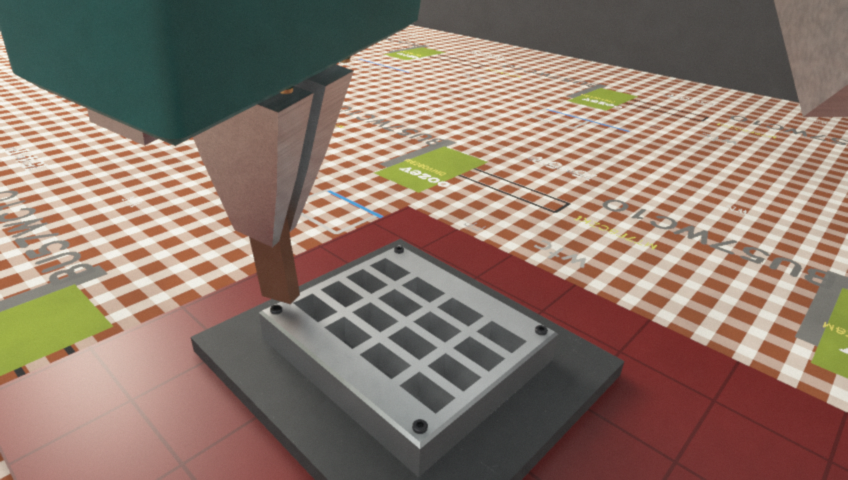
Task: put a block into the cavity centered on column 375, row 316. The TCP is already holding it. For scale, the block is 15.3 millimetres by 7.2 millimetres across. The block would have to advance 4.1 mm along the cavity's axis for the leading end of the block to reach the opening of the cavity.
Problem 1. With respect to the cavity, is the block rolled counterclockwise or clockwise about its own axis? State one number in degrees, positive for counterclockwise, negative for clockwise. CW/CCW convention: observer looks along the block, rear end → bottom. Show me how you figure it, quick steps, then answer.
Across its bottom, its midline runs from (268, 293) to (294, 300)
Matched to the cavity, that would run from (273, 290) to (290, 303)
So it's rolled about 21° counterclockwise
Answer: 21
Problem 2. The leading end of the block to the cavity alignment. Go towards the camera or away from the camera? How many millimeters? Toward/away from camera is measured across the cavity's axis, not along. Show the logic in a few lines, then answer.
Bottom at (281, 297), cavity at (375, 316)
Gap along the axis ≈ 4.1 mm
Pushed straight in, it lands at (282, 304)
Its miss has a component of 19.9 px away from the camera
Scale that way ≈ 1.39 px/mm
Offset = 19.9 / 1.39 = 14.3 mm
Answer: 14.3 mm towards
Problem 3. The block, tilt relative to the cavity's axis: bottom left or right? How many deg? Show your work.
Bottom at (281, 297)
20 mm back along its center line: (274, 260)
If it were straight, that would be at (277, 259)
The difference has a component of 2.7 px left
At about 2.43 px/mm, that's 2.7 / 2.43 = 1.1 mm
Its rear end leans asin(1.1 / 20) = 3° that way, so its bottom points right
Answer: 3 deg right
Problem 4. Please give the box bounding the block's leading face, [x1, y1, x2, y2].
[265, 289, 297, 304]
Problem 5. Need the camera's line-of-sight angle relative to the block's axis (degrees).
52
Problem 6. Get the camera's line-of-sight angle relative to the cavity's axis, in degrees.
51
